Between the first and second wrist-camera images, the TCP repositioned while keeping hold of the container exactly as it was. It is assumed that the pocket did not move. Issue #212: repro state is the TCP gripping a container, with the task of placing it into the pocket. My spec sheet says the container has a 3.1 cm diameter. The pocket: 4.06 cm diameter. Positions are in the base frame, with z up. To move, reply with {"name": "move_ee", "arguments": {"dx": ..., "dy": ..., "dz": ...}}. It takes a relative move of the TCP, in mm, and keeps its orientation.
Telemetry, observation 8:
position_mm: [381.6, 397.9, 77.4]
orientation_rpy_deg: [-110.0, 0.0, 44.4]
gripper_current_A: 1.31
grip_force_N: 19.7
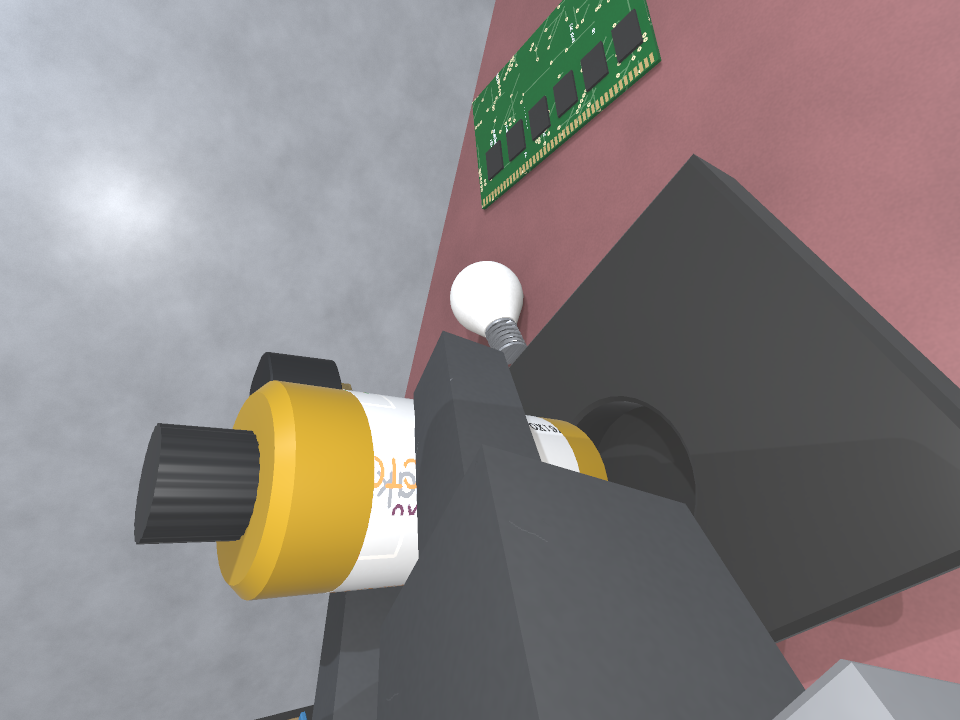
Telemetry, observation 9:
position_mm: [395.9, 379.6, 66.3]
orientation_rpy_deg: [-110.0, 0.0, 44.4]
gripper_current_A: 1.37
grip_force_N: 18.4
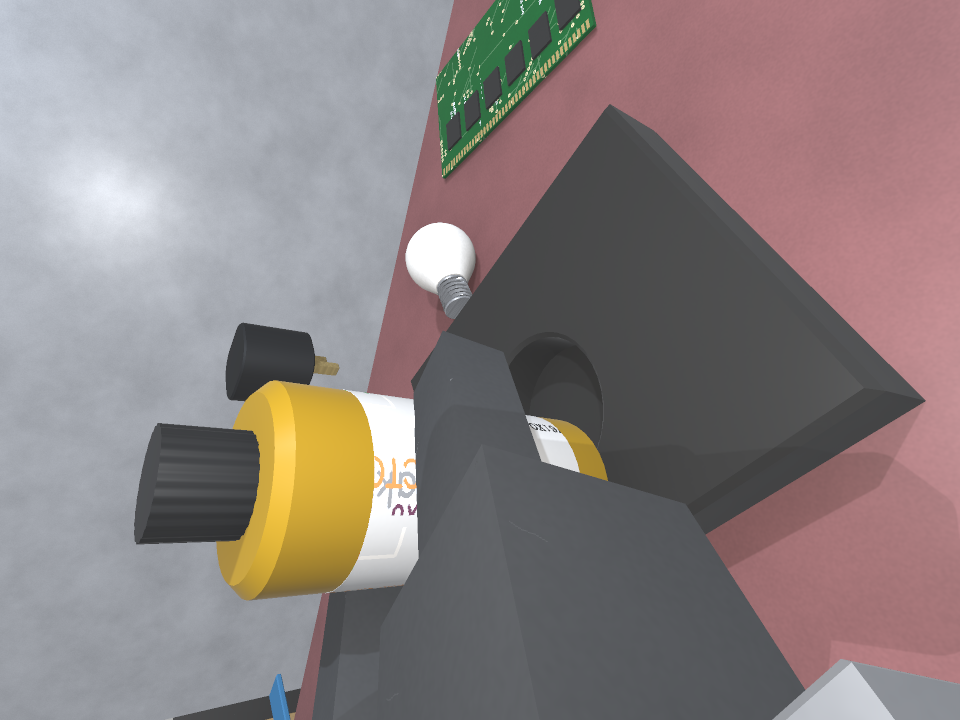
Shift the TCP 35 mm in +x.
{"name": "move_ee", "arguments": {"dx": 35.0, "dy": 0.0, "dz": 0.0}}
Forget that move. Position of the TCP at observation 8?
[381.6, 397.9, 77.4]
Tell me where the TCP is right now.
[395.9, 379.6, 66.3]
